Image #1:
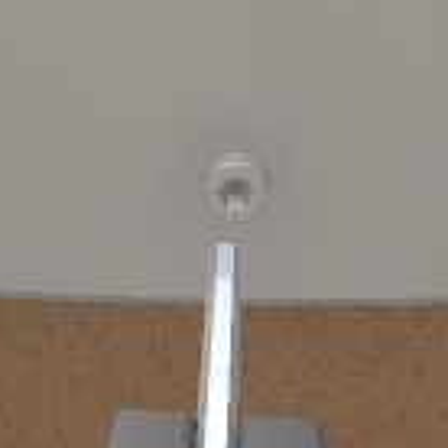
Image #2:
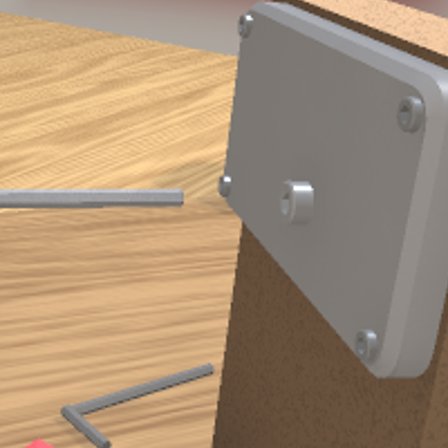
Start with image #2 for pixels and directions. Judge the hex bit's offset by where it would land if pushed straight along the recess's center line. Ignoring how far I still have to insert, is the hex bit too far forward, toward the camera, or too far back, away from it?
It's too far back.

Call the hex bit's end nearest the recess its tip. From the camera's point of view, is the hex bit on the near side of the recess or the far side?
The far side.

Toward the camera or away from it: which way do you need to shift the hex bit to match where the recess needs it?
Toward
